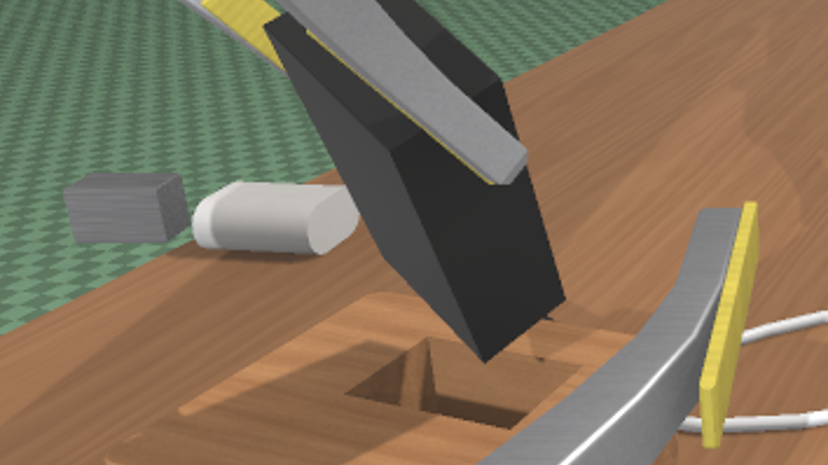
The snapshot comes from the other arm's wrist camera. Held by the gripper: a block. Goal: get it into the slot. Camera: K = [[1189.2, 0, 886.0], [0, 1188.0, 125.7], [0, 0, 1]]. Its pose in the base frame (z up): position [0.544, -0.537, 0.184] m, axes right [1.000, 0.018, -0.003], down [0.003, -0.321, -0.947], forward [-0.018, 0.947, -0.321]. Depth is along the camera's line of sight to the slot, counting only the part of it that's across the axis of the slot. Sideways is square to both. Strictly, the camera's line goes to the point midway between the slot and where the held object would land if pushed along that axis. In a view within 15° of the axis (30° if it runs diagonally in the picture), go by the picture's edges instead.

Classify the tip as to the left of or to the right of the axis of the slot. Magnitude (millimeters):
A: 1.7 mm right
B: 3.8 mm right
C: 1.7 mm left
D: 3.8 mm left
B
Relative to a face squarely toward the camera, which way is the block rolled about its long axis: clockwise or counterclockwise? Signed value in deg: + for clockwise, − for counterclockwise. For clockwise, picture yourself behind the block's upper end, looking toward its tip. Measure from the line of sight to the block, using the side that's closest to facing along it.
-18
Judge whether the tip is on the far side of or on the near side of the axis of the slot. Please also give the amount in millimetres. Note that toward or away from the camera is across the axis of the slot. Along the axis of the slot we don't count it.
Far side, 5.0 mm
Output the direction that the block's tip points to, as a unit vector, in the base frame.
[-0.09, 0.57, -0.82]
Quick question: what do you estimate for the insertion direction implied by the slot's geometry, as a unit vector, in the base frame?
[0.00, 0.00, -1.00]
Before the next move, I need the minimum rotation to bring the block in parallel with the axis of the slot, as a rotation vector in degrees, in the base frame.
[-34, -5, 0]
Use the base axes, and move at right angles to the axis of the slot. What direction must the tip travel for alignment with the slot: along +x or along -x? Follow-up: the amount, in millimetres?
-x, 1.6 mm
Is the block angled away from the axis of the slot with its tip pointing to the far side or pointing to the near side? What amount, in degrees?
Far side, 34°
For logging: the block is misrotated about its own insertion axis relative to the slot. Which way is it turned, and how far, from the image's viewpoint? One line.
clockwise 22 degrees
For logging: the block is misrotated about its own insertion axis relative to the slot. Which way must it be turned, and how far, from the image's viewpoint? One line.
counterclockwise 22 degrees
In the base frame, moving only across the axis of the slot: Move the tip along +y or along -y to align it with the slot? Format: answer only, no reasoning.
-y
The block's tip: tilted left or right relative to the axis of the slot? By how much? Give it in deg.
Right, 8°
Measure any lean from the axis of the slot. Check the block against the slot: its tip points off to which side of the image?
Right
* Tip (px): [474, 279]
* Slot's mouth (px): [466, 379]
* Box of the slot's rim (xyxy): [343, 336, 583, 429]
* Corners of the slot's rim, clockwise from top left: [343, 394], [427, 336], [583, 365], [510, 429]
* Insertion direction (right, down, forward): [0.00, 0.95, 0.32]
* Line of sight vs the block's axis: 32°
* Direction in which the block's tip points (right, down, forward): [-0.08, 0.60, 0.80]
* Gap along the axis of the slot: 18.7 mm
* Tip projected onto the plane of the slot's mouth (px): [484, 363]
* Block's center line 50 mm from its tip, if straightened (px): [442, 29]
